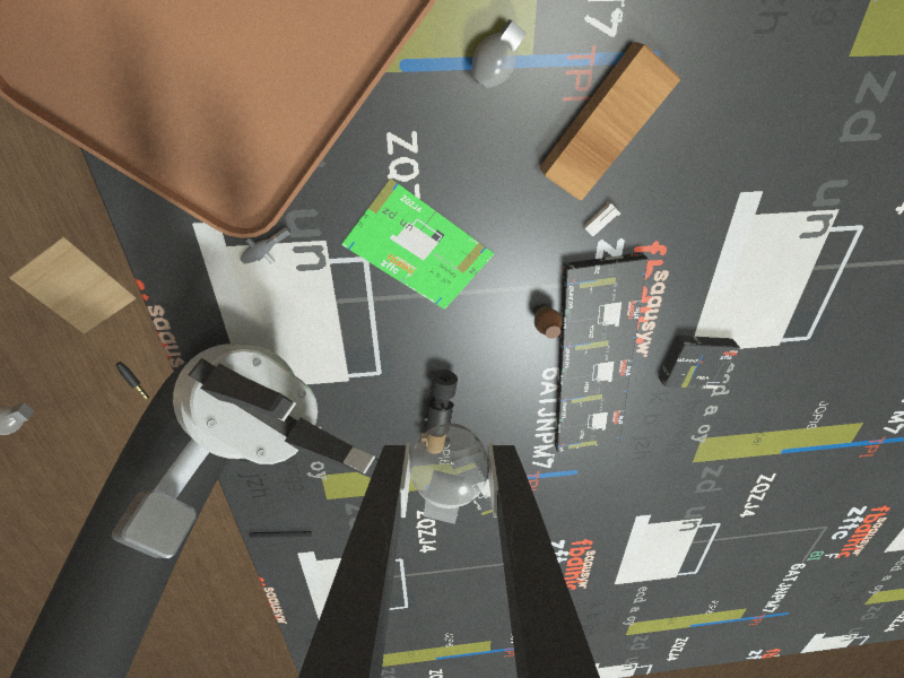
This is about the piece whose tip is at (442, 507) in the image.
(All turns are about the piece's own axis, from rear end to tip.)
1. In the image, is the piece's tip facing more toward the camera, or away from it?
Away
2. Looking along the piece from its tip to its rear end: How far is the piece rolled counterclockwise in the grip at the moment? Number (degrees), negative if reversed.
12
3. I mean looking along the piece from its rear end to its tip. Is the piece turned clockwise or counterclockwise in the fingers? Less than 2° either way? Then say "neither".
Clockwise
